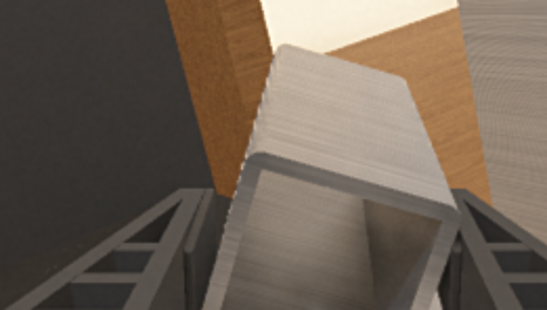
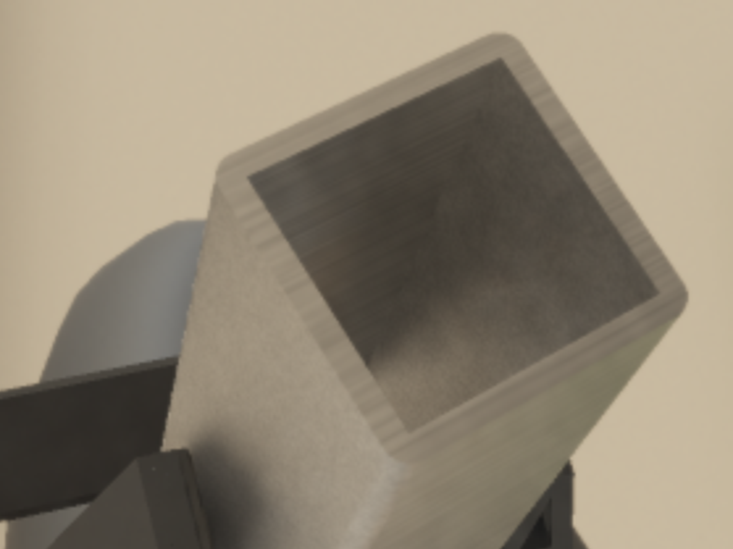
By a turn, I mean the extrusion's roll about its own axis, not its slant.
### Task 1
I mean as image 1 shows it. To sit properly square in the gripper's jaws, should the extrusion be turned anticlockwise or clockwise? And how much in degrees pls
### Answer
Anticlockwise, 17°
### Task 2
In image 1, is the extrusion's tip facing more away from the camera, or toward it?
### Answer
Away
